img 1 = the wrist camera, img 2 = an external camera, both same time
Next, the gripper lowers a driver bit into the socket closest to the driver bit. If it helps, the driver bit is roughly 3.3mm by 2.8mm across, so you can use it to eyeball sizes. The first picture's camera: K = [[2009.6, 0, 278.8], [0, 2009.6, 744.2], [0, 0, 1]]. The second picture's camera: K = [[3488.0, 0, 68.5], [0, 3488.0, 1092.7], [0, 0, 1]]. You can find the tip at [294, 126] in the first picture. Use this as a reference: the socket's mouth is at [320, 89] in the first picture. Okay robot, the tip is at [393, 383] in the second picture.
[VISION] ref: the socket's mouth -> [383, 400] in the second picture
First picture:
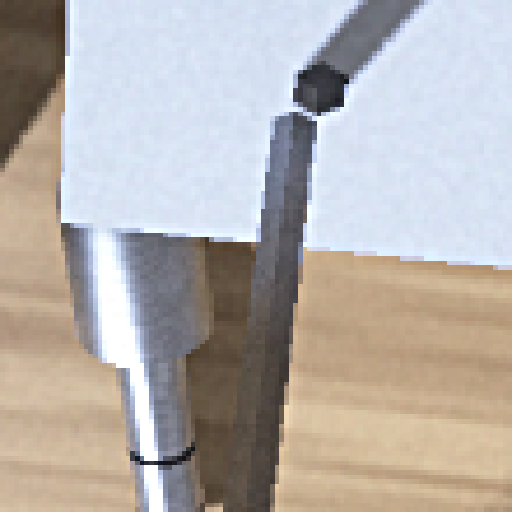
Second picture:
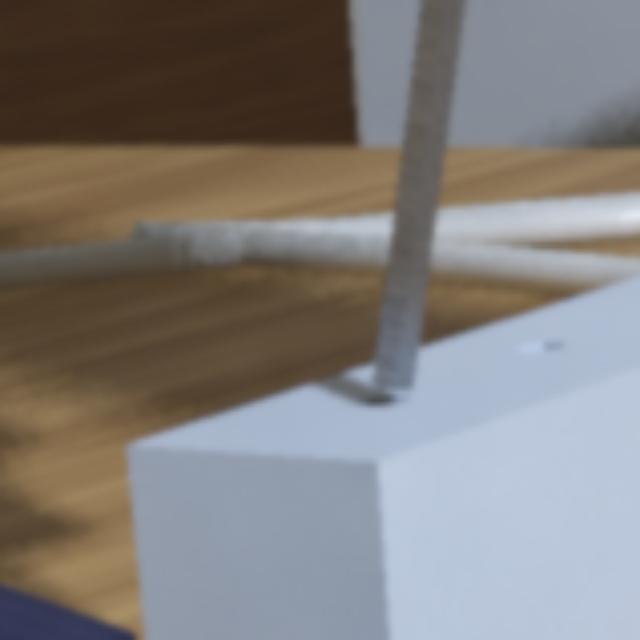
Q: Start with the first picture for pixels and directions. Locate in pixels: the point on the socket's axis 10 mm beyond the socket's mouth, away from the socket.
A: [322, 166]

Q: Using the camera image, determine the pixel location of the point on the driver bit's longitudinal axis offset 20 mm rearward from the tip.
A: [266, 359]

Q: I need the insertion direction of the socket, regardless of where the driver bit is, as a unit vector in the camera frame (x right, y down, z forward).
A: [0.00, -0.72, 0.70]

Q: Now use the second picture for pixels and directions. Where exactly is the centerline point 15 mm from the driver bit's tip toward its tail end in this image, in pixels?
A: [420, 175]

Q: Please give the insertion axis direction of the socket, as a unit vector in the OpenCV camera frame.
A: [0.10, 0.93, 0.36]

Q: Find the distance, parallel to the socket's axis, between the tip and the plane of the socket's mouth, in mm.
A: 1.6 mm

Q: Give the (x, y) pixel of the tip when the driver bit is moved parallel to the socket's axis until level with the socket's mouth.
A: [394, 406]

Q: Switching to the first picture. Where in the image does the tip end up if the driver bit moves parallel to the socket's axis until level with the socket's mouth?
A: [294, 115]

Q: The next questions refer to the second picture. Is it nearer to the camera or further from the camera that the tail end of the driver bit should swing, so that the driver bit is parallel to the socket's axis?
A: further

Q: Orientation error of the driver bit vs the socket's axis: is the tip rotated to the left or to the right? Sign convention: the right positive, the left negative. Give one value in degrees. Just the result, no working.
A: -11

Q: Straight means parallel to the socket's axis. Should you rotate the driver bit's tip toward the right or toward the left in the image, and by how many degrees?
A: Toward the right, 11°

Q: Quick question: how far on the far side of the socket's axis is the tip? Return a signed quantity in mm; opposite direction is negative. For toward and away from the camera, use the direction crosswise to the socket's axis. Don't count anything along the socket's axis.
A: -2.4

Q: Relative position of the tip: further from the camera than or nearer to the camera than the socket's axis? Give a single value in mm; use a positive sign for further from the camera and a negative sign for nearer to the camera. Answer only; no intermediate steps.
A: -2.4
